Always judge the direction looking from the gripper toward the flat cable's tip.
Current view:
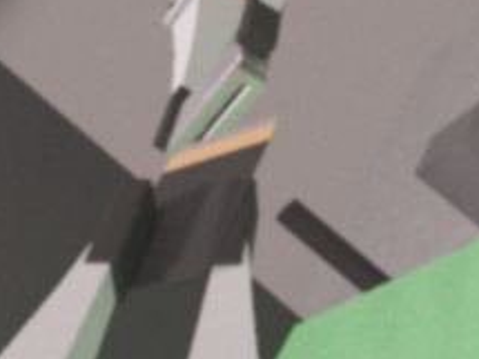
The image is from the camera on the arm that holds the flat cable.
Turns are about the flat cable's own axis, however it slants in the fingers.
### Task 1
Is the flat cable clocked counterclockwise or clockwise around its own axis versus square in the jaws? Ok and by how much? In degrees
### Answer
24° counterclockwise
